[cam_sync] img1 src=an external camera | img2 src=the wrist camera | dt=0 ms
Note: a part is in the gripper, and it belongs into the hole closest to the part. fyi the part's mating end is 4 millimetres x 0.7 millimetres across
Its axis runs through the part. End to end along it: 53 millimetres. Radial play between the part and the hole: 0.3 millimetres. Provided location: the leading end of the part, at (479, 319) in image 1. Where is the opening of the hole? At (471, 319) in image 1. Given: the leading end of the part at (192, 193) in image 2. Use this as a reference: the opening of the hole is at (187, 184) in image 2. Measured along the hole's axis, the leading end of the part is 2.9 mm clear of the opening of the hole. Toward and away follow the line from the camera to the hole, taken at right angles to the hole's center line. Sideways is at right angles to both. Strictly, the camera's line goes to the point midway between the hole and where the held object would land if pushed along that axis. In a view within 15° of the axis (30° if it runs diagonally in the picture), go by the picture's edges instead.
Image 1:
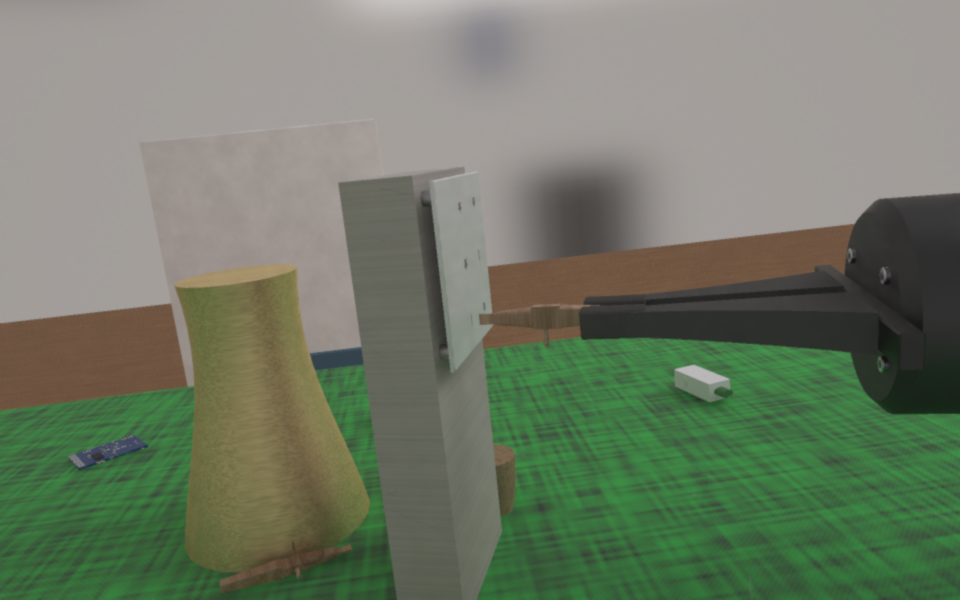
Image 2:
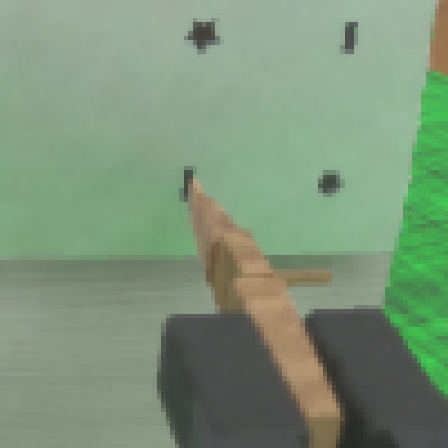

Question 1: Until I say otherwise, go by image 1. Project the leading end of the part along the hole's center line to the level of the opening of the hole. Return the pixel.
(471, 319)

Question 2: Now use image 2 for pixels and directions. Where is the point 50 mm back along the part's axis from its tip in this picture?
(310, 416)

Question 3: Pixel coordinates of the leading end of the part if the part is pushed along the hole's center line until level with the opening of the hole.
(187, 184)

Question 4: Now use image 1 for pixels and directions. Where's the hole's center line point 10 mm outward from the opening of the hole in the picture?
(499, 318)

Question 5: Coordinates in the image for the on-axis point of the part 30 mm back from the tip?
(563, 316)

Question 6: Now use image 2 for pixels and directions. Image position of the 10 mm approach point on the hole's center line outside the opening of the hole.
(205, 218)

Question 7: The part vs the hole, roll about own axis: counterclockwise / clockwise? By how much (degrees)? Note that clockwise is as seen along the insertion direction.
Hard to tell from this view: probably between 5.0 degrees clockwise and 25.0 degrees counterclockwise. I'd look again from closer, or from another side.

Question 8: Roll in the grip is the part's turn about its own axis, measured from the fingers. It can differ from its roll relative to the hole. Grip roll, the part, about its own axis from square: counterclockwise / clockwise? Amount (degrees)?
Can't tell exactly from this view: probably between 5.0 degrees clockwise and 25.0 degrees counterclockwise. I'd look again from closer, or from another side.

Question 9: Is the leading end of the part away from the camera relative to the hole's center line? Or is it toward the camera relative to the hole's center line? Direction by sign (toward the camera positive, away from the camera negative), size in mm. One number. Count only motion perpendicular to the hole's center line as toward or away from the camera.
0.0

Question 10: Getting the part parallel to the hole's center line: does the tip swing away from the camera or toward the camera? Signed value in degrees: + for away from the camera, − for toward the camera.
0.0
